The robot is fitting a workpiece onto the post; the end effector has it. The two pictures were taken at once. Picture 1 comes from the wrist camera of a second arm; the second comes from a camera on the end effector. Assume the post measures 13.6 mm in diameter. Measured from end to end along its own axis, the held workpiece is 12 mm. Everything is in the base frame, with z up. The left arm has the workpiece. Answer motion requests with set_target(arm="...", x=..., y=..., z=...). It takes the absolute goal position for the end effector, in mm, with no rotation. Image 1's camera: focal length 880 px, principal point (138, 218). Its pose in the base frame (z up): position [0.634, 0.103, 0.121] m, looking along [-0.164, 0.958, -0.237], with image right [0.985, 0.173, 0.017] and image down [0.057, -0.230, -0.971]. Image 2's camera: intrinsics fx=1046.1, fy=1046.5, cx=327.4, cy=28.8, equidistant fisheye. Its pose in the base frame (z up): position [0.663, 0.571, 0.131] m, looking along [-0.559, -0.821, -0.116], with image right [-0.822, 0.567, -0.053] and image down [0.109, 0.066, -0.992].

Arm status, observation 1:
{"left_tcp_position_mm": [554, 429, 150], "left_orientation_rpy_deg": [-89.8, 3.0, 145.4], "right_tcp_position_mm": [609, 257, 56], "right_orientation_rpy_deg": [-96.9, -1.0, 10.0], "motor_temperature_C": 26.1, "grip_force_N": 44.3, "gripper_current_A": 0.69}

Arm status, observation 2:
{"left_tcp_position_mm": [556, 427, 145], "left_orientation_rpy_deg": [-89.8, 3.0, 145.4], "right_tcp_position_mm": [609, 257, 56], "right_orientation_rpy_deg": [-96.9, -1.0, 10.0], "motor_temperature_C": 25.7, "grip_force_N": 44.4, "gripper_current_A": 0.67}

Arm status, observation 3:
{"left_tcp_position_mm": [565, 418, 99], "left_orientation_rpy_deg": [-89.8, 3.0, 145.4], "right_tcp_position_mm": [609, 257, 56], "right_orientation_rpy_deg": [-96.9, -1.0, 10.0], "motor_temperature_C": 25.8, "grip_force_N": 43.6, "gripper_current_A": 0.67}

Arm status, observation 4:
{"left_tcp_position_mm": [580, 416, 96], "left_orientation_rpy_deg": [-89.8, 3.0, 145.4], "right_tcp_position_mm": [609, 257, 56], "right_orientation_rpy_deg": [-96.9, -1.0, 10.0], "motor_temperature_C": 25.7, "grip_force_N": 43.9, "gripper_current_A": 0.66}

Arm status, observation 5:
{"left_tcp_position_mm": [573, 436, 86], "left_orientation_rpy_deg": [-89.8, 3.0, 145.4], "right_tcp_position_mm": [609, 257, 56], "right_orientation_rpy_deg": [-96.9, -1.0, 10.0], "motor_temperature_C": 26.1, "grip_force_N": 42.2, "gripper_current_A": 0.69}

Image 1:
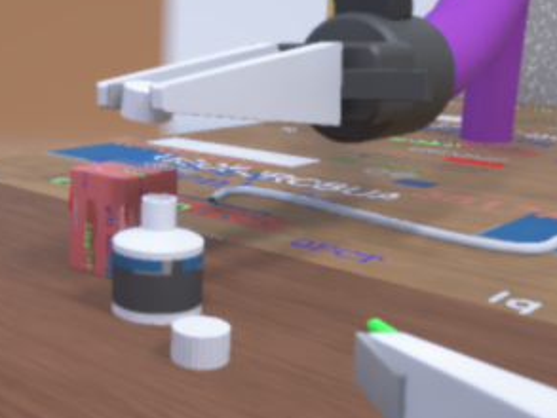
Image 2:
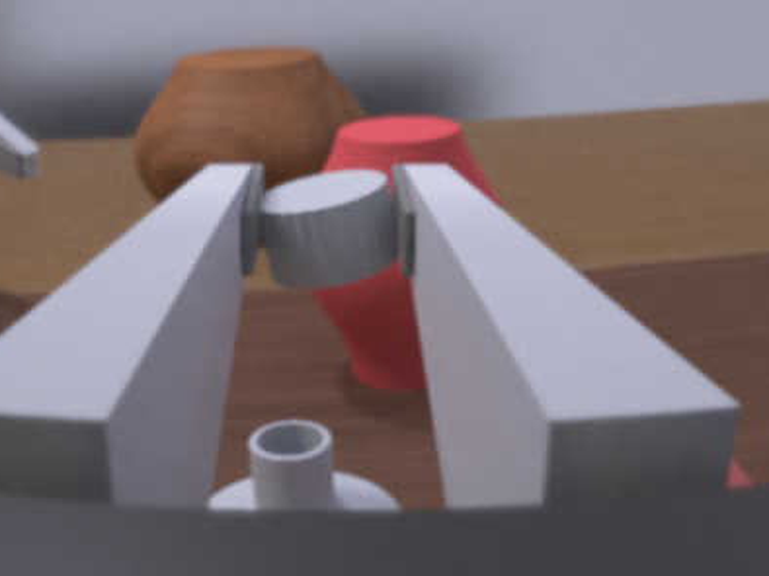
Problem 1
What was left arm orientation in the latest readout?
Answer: [-89.8, 3.0, 145.4]

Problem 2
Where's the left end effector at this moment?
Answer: [573, 436, 86]

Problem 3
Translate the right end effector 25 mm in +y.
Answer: set_target(arm="right", x=609, y=282, z=56)
